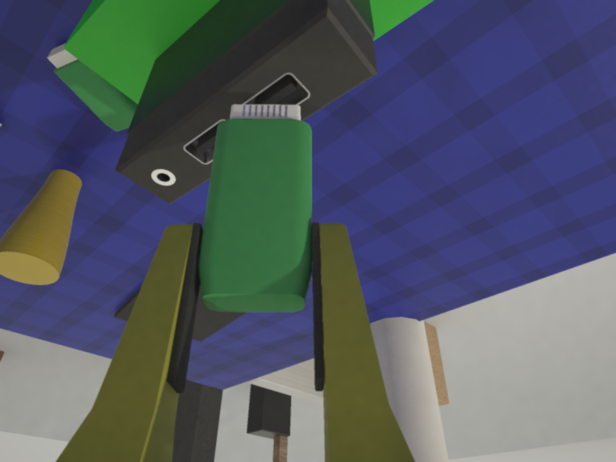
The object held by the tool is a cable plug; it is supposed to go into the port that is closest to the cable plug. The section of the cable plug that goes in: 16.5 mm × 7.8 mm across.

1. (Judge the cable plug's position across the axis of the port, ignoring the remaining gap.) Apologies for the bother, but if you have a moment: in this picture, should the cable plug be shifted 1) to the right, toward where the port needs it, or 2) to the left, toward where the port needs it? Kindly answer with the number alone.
1
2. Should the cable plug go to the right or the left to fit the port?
It should go to the right.
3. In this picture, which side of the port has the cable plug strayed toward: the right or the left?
It has strayed toward the left.
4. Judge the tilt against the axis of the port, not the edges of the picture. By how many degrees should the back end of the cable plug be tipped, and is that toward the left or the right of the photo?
2°, toward the left.
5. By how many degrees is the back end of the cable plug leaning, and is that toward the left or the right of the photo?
2°, toward the right.
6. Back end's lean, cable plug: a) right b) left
a
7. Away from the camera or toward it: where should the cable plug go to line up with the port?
Away from it
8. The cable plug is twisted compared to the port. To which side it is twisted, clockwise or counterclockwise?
Clockwise
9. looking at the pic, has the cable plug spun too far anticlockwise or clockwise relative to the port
clockwise
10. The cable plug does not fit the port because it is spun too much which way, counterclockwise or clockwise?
clockwise
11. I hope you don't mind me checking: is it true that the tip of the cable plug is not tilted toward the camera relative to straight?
No
